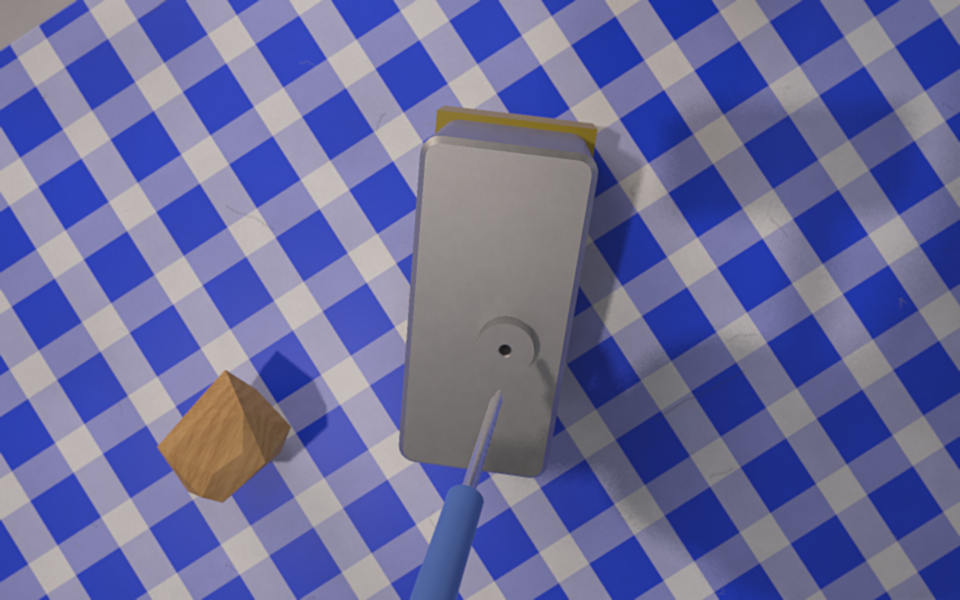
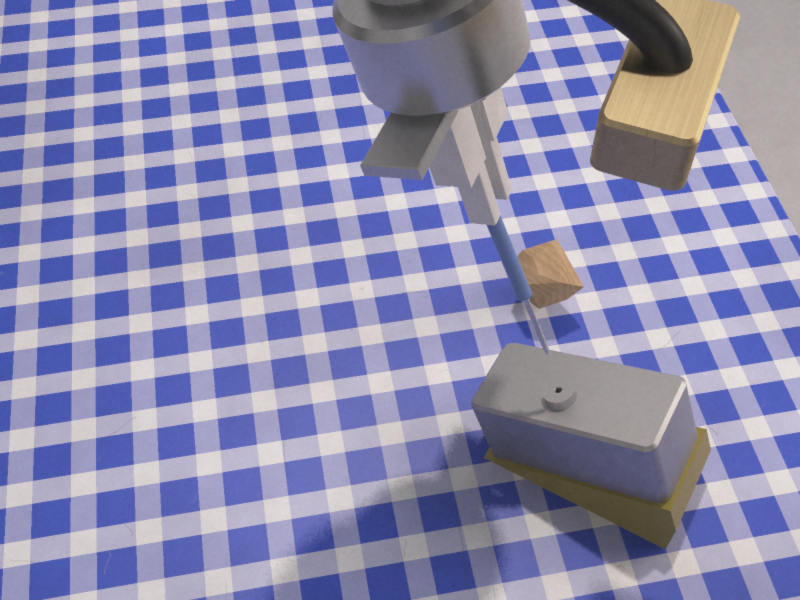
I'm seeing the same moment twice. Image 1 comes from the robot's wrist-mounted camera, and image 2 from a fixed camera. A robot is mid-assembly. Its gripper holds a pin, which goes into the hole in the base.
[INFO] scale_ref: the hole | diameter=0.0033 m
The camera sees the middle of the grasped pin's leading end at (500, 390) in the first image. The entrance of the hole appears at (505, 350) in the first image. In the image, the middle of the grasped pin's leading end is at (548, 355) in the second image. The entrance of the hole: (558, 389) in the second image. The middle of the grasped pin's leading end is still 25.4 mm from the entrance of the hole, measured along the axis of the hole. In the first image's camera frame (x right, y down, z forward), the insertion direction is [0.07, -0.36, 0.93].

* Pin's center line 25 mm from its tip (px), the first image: (477, 461)
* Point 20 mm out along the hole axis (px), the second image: (548, 363)
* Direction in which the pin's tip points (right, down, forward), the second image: [0.38, 0.79, 0.48]
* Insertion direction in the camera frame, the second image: [0.33, 0.70, 0.64]
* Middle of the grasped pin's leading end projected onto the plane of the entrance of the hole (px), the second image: (560, 390)
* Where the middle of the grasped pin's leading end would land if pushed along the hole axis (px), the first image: (505, 346)

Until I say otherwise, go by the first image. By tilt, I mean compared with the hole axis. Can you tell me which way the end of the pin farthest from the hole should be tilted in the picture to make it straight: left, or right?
Right

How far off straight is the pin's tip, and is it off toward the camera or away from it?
9°, toward the camera

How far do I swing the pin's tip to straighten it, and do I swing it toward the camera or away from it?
9°, away from the camera

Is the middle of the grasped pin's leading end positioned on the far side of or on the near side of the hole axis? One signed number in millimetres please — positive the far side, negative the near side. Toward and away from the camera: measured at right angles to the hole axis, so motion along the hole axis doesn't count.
-1.4

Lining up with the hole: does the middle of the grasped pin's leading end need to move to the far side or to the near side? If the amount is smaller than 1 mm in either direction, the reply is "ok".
Far side
